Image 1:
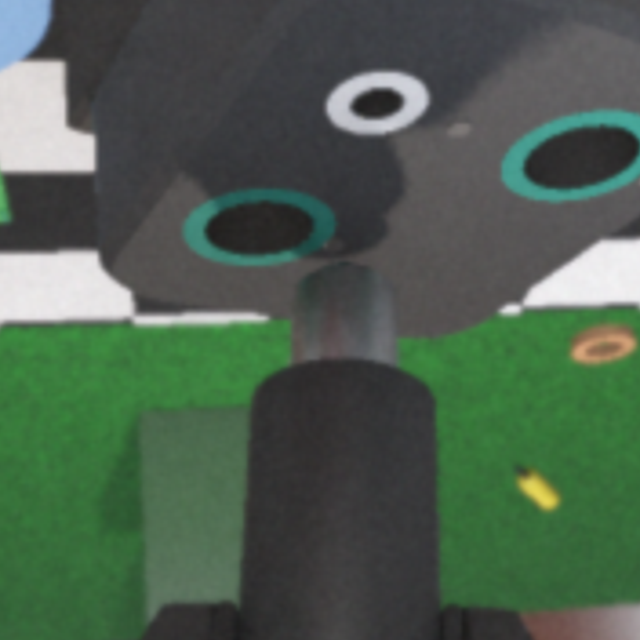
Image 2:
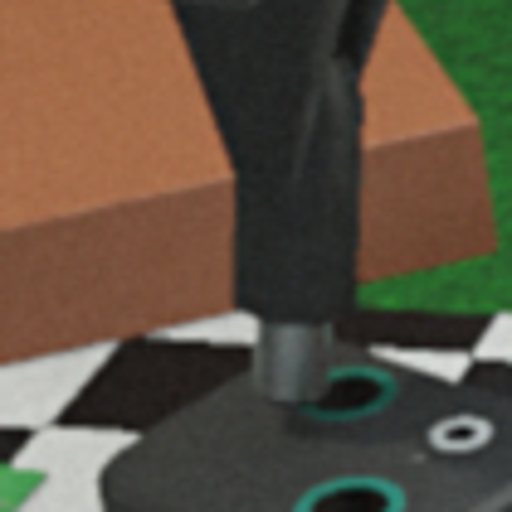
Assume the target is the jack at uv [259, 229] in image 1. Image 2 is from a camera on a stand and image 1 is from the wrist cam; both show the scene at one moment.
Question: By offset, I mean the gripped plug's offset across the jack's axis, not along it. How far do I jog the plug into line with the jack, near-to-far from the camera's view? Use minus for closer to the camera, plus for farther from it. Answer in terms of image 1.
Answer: -5 mm

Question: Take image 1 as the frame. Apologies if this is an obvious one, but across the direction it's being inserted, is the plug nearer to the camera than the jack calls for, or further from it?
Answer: further
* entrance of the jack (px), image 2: [346, 393]

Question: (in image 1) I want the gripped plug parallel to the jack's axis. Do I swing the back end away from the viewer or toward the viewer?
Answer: away
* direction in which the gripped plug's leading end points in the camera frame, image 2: [-0.03, 0.99, 0.16]
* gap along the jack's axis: 0.004 m
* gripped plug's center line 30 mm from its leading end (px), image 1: [340, 567]
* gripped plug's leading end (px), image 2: [290, 396]
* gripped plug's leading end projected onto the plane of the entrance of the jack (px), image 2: [295, 422]
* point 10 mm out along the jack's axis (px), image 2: [335, 328]

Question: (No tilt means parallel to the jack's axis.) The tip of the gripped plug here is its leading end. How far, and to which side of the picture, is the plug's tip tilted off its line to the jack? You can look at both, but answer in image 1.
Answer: 6° to the right
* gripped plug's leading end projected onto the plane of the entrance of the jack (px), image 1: [342, 249]

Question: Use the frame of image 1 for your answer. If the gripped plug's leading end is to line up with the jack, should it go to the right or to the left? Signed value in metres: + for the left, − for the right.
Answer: 0.008

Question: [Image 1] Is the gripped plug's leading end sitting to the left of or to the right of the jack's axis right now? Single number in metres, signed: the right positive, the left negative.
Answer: 0.008
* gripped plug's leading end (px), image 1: [345, 284]
